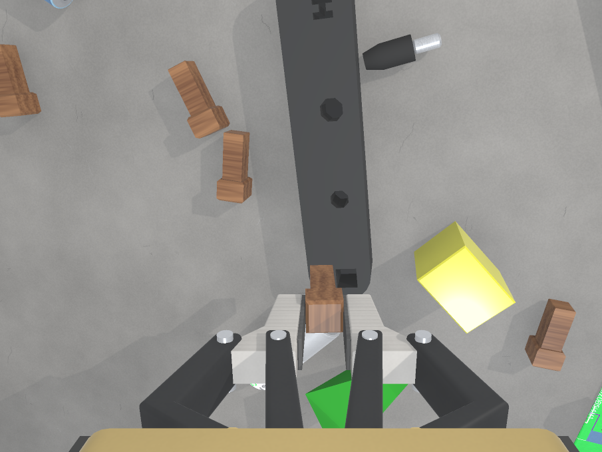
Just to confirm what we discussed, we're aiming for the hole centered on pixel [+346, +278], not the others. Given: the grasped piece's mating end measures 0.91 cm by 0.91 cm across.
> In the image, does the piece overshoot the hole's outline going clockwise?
Yes.
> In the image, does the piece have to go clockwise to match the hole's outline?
No.
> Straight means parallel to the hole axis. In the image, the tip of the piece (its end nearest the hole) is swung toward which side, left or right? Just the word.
left
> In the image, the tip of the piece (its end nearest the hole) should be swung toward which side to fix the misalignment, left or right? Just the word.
right
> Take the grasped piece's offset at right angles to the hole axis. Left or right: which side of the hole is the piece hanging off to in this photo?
left
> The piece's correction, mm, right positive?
10.9 mm
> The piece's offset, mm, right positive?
-10.9 mm
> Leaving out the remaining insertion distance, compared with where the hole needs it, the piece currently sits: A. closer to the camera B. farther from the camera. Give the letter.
A
